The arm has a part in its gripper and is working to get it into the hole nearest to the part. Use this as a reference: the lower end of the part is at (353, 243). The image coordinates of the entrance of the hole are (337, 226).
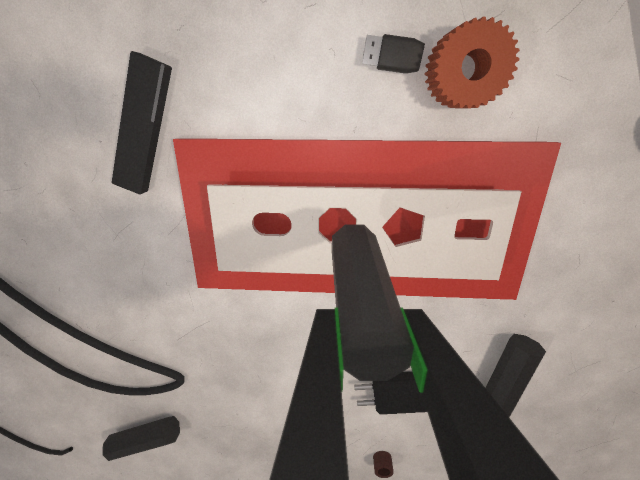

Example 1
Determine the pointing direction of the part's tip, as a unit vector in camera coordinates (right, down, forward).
[-0.01, -0.48, 0.88]
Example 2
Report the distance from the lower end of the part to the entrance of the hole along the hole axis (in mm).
34 mm
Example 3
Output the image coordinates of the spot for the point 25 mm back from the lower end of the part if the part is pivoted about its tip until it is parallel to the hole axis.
(355, 266)
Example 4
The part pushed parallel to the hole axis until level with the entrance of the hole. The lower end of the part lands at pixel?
(351, 221)
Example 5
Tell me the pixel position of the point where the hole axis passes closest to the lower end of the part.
(336, 249)
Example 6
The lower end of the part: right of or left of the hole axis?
Right
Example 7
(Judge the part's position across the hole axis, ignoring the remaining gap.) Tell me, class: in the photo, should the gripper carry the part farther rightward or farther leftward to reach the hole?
It should carry it farther leftward.
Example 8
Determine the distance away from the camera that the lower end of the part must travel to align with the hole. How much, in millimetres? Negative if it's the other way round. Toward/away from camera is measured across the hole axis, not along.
3
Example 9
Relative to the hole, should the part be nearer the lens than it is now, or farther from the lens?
Farther
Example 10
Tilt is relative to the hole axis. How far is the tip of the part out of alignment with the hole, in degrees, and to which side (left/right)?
4 degrees, left
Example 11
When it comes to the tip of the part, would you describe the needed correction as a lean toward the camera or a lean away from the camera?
Away
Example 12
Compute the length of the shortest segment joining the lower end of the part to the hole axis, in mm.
9 mm
